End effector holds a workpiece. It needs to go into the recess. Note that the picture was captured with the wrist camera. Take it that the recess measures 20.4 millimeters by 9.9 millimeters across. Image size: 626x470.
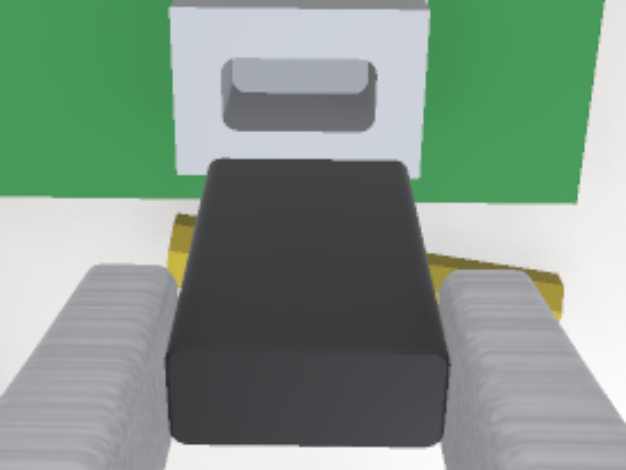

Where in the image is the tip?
(307, 198)

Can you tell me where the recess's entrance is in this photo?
(298, 95)

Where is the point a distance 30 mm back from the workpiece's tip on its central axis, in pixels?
(307, 380)

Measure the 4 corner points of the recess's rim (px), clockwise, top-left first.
(220, 57), (377, 59), (374, 132), (222, 130)

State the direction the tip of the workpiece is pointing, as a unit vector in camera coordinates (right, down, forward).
[0.01, -0.48, 0.88]

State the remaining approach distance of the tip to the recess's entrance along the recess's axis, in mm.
40.0 mm

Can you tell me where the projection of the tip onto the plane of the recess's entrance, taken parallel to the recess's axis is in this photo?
(308, 86)

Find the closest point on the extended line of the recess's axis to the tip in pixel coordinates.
(293, 209)

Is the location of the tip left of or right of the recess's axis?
Right

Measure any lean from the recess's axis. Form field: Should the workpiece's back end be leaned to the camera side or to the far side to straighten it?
The back end should be leaned 3° to the camera side.

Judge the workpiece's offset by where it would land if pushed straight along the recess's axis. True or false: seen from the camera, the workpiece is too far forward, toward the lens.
True

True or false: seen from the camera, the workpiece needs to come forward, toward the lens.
False

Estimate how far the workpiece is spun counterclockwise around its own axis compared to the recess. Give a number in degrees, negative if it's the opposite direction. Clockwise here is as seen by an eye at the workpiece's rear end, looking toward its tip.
0

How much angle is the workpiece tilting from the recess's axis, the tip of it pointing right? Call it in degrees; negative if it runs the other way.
0

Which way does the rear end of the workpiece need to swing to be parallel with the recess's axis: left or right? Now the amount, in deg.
0°
